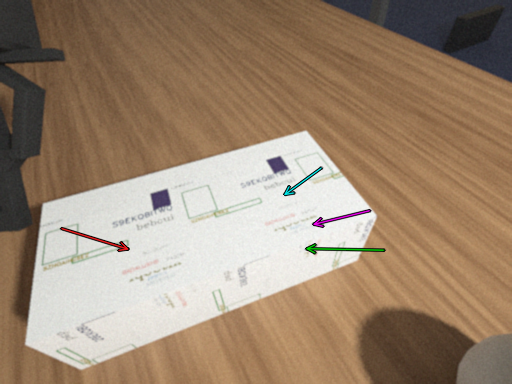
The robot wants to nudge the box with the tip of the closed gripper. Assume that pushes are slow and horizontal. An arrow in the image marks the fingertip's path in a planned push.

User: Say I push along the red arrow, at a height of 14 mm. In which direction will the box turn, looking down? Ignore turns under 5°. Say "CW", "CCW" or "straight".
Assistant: CCW

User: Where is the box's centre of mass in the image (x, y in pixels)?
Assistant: [209, 233]
